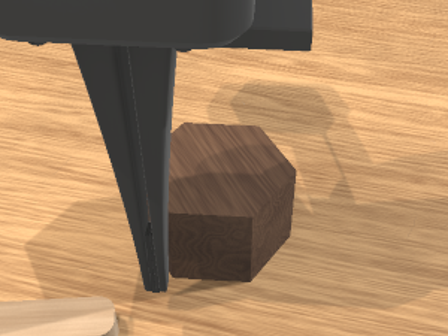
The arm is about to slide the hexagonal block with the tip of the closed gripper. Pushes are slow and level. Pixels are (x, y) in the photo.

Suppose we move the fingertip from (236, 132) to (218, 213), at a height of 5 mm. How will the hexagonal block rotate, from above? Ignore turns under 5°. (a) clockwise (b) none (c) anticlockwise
b
